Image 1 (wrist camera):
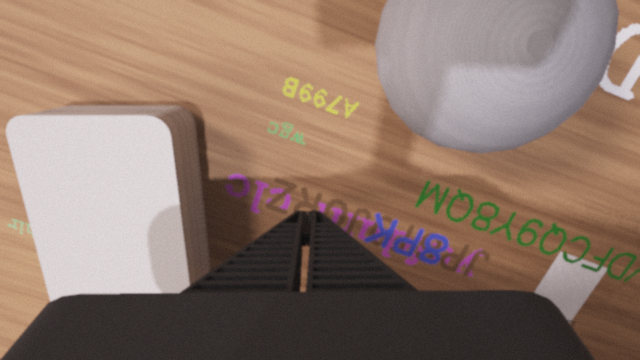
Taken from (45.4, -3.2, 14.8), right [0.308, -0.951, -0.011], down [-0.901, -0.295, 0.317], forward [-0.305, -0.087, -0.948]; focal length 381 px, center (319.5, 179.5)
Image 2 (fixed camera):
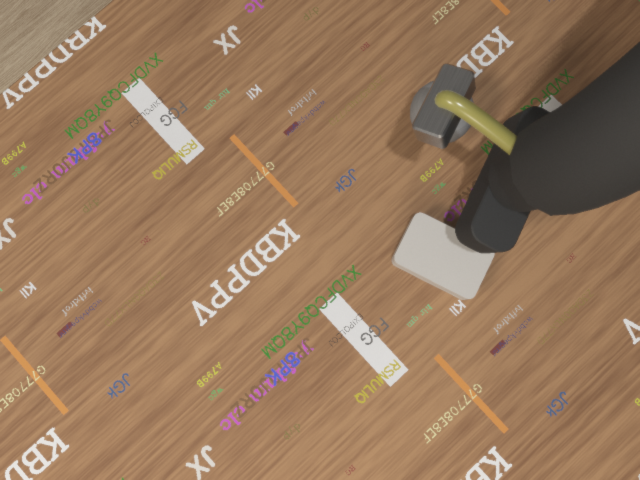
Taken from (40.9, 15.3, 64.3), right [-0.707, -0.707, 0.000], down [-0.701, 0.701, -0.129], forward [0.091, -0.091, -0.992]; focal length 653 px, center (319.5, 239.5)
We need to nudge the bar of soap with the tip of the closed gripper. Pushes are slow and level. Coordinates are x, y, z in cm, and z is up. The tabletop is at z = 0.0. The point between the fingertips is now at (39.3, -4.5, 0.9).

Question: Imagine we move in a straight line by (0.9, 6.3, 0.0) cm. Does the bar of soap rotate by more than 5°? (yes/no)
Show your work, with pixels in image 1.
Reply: The push goes from (308, 216) to (155, 148).
In image 1, it goes mostly left.
The center of mass is at (124, 218). Projected to the push's height, it's at (129, 214).
The push's line passes above the center of mass.
Pushing left, above the center of mass, turns it counterclockwise.
Answer: yes

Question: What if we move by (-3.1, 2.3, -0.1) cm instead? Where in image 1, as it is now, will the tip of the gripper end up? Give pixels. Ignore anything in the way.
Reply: (234, 263)

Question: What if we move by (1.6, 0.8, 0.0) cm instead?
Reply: (300, 173)

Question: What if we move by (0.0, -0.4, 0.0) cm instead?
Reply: (317, 219)
